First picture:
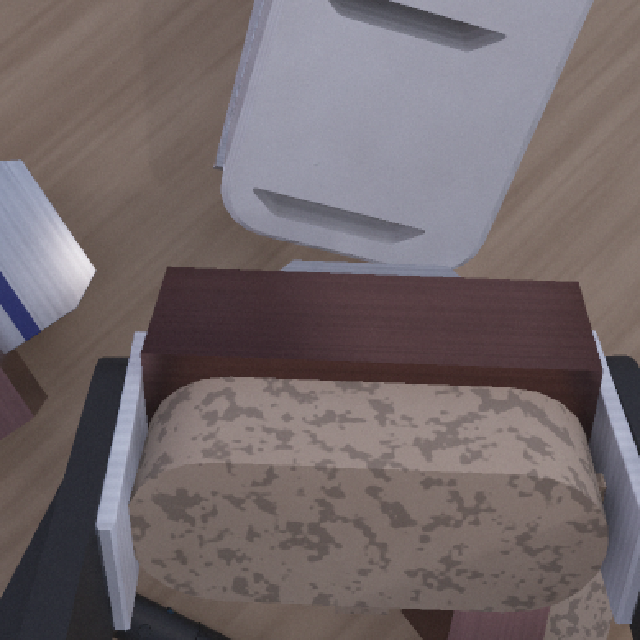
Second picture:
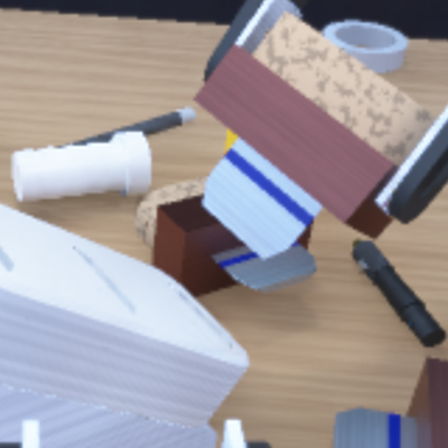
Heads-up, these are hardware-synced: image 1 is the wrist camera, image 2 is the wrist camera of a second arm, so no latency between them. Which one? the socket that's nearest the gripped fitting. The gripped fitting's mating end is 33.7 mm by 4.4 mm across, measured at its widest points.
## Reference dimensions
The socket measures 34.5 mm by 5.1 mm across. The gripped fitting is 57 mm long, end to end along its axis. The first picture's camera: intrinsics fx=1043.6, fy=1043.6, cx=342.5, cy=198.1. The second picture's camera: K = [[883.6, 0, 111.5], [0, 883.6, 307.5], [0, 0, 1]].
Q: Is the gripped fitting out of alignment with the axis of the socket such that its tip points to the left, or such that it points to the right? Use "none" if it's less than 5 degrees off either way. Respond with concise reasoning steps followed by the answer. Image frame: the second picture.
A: Tip at (234, 232)
50 mm back along its center line: (348, 90)
If it were straight, that would be at (339, 84)
The difference has a component of 10.2 px to the right
At about 3.63 px/mm, that's 10.2 / 3.63 = 2.8 mm
Its tail end leans asin(2.8 / 50) = 3° that way, so its tip points to the left
Answer: none
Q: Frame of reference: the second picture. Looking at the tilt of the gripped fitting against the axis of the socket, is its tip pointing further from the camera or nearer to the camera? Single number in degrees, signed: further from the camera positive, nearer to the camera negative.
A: 1
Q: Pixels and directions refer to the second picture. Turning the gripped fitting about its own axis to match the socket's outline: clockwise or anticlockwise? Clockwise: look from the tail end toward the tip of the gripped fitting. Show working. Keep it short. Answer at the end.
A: Across its tip, its midline runs from (205, 207) to (264, 259)
Matched to the socket, that would run from (211, 209) to (258, 256)
So it's rolled about 16° anticlockwise
Answer: clockwise
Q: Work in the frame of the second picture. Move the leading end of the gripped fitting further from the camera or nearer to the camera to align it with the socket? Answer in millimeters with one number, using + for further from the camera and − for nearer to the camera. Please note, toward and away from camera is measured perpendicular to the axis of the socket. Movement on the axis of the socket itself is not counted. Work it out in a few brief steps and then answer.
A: The second picture: tip at (234, 232), socket at (203, 316)
The first picture: tip at (369, 271), socket at (337, 219)
Let g be the gap along the axis, d the offset away from the second picture's camera, and s the offset to the right in the second picture
s ≈ -7.0 mm
In the second picture it looks 25.2 mm out along the axis: 0.98 g + 0.22 d = 25.2
In the first picture it looks 8.8 mm out along the axis: 0.53 g + 0.8 d + 0.29 s = 8.8
Solving: g = 26.6 mm, d = -4.1 mm
Answer: 4.1
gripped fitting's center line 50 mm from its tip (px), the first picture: (366, 498)
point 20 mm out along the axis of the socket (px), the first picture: (339, 280)
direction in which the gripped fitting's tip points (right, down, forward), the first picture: [0.03, -0.51, 0.86]
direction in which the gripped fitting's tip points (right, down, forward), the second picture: [-0.59, 0.76, 0.29]
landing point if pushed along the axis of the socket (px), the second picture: (182, 305)
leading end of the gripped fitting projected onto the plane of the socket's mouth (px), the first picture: (362, 190)
